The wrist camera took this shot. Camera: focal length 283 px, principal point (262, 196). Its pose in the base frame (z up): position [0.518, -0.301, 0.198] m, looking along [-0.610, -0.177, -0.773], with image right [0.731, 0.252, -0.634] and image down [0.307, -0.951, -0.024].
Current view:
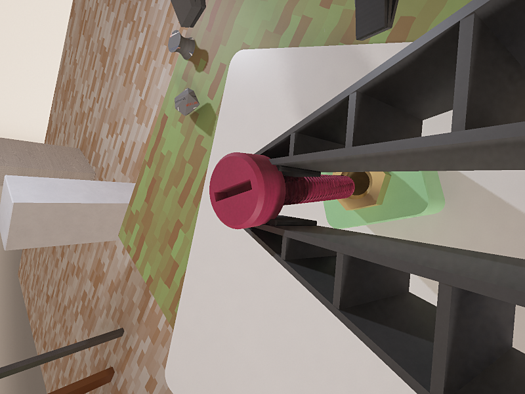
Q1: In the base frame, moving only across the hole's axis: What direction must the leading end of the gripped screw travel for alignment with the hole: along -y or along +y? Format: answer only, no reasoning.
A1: +y
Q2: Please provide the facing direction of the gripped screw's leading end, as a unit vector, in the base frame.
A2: [-0.02, 0.06, -1.00]
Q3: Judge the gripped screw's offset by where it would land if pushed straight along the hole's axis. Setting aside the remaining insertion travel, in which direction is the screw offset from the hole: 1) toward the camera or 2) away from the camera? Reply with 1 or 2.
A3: 2
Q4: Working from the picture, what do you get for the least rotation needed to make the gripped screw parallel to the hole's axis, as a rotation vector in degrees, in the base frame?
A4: [-4, -1, 0]
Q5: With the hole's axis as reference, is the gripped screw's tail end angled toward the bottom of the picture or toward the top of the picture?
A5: down
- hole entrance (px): (354, 182)
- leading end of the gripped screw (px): (344, 186)
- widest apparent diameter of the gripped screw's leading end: 23 px
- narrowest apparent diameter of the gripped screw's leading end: 21 px
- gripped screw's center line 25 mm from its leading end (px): (320, 187)
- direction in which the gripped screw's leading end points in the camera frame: [0.64, -0.04, 0.77]
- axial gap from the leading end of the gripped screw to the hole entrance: 1 mm
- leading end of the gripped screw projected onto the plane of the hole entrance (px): (344, 187)
